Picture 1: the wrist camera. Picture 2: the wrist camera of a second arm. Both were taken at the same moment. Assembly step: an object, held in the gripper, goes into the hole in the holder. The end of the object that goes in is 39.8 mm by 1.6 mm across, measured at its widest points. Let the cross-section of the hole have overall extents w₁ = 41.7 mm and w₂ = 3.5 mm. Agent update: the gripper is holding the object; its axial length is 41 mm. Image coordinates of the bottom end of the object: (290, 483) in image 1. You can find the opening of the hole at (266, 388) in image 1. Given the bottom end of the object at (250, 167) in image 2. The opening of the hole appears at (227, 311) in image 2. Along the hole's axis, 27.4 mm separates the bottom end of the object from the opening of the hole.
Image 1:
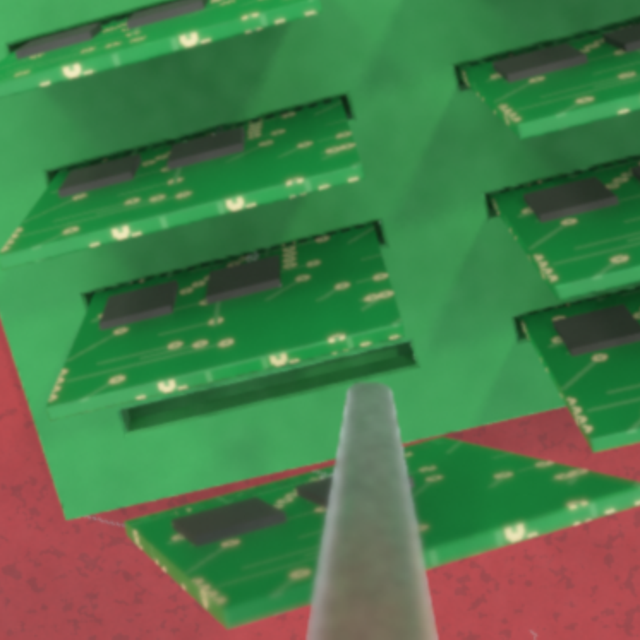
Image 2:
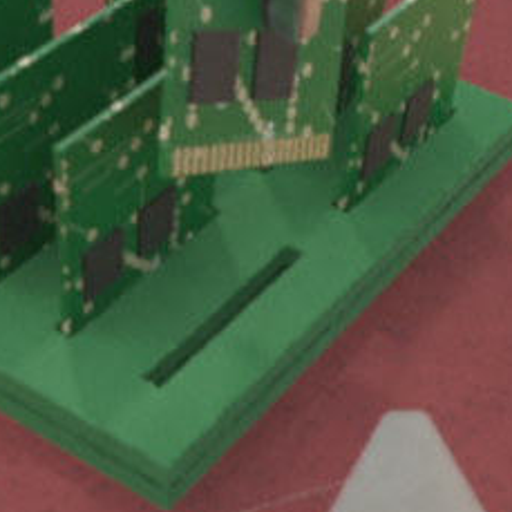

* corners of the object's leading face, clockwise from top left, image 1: (125, 520), (440, 436), (443, 449), (127, 535)
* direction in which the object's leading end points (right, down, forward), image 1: [-0.26, 0.15, 0.95]
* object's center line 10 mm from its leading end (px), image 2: (256, 98)
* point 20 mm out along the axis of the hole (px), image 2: (234, 214)
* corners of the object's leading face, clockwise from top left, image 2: (158, 177), (321, 157), (329, 158), (167, 179)
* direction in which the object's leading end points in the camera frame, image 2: [-0.08, 0.92, 0.38]
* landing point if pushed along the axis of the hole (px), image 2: (238, 302)
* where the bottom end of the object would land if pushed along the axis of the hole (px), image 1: (287, 385)

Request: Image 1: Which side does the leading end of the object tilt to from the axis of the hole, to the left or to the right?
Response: left

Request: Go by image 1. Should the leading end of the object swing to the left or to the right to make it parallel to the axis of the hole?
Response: right

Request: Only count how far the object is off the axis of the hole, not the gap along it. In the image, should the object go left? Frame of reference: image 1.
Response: Yes

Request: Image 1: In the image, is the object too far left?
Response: No

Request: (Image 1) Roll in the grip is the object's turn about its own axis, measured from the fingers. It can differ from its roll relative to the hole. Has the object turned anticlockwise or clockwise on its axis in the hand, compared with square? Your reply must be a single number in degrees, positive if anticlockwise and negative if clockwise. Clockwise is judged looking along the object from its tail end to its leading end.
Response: 4

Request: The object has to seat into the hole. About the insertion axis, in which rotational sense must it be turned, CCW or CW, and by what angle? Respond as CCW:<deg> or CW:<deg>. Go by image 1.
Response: CCW:6

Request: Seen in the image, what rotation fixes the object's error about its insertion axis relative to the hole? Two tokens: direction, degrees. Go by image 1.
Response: anticlockwise 6

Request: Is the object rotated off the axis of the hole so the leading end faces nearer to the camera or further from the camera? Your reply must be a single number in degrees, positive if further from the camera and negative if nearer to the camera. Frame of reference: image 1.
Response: 20
